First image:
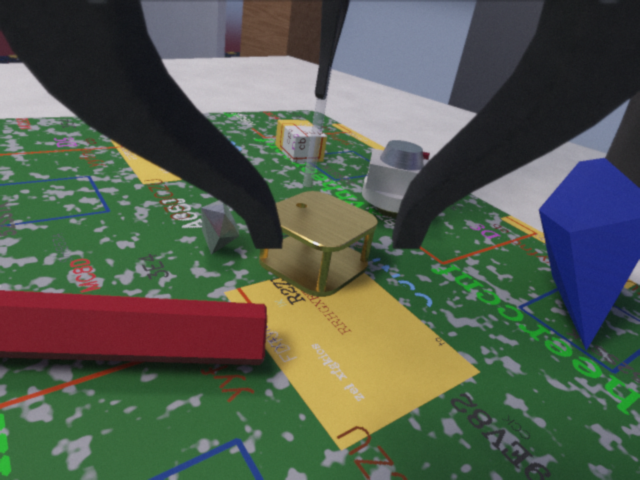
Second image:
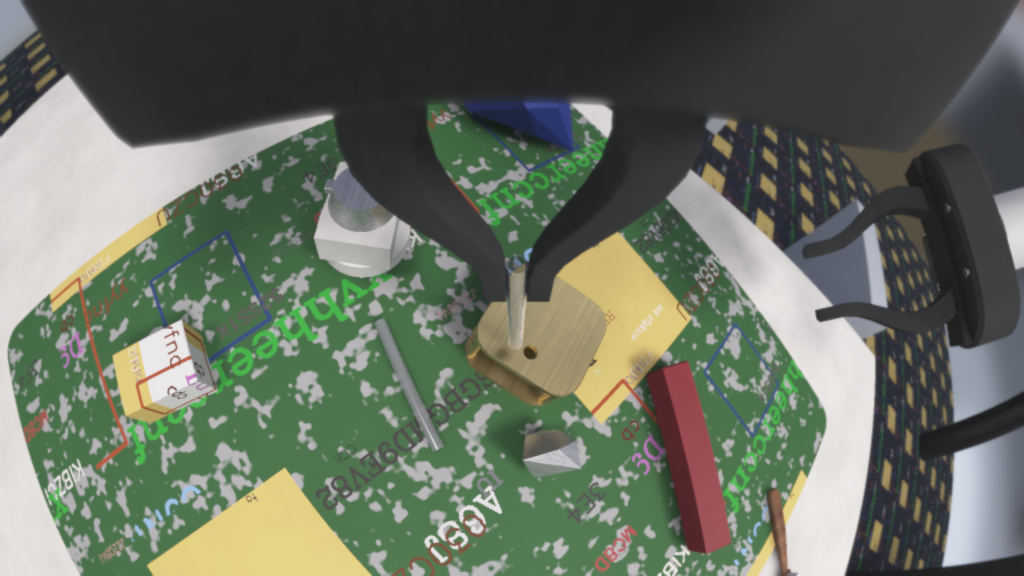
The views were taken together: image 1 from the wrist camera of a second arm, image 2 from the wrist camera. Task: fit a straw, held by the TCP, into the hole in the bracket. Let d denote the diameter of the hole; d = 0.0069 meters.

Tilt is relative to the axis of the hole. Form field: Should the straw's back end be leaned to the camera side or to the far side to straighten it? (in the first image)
The back end should be leaned 16.4° to the camera side.
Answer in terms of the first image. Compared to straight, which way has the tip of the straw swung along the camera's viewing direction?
Toward the camera
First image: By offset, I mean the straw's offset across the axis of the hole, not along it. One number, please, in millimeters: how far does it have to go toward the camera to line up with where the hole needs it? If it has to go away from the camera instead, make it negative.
+9.9 mm
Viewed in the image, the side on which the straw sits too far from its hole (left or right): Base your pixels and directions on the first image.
Right
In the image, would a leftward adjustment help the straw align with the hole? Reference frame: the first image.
Yes
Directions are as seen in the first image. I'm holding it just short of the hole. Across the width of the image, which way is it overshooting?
To the right.
